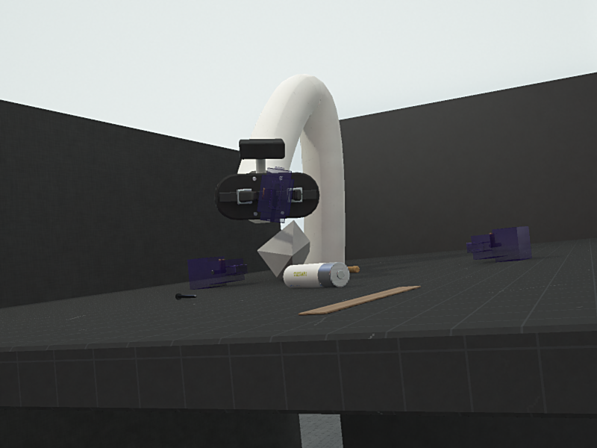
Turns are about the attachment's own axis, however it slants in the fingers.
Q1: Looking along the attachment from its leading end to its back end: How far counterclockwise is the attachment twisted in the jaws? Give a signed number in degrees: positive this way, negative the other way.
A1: -10
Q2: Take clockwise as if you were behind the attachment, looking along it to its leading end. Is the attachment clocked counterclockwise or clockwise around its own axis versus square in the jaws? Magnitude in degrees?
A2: 10 degrees counterclockwise
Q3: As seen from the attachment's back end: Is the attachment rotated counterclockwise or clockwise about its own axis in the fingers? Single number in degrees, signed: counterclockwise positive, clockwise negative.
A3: 10
